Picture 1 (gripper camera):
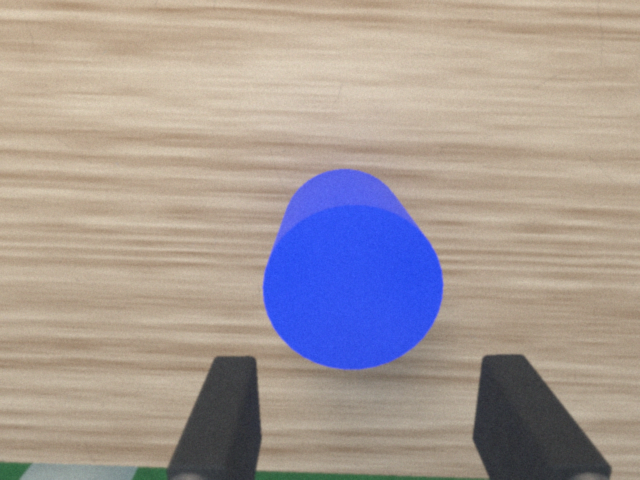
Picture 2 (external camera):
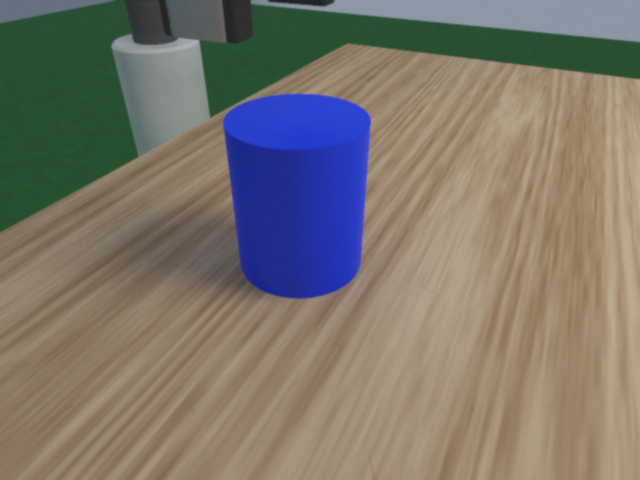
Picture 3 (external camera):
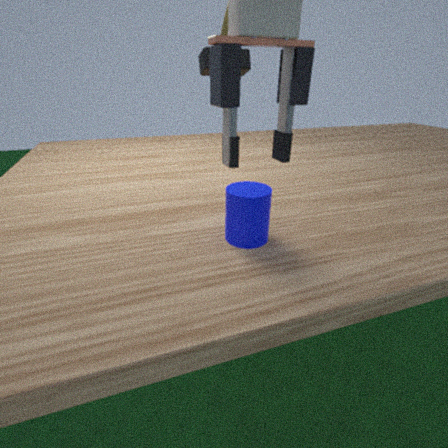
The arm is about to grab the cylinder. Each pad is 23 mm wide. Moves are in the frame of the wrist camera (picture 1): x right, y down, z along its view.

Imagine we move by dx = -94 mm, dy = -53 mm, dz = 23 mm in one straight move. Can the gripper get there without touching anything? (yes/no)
yes

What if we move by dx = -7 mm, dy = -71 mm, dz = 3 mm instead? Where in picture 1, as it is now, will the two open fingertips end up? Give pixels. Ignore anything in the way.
[233, 119] and [442, 116]

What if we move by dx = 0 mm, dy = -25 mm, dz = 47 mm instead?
[278, 282] and [428, 281]
